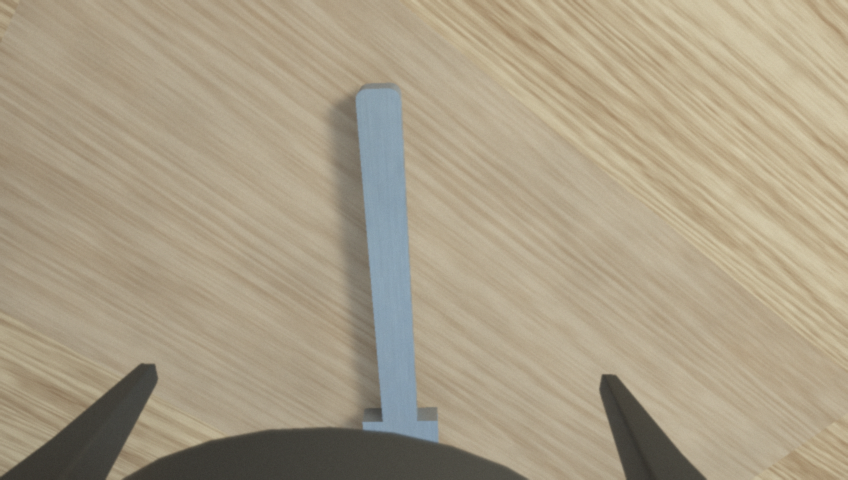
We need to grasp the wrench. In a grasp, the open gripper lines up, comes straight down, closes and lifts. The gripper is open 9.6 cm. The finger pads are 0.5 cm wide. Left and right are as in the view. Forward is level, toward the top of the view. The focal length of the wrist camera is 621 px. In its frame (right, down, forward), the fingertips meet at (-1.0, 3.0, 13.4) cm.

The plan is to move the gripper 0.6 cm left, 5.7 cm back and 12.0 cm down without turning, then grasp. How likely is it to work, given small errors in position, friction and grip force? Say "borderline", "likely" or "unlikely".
likely

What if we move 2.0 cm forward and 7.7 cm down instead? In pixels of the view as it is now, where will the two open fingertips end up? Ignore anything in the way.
(242, 163) and (549, 169)

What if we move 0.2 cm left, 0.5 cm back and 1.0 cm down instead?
(170, 360) and (579, 369)

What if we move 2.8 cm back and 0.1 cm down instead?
(181, 461) and (583, 470)
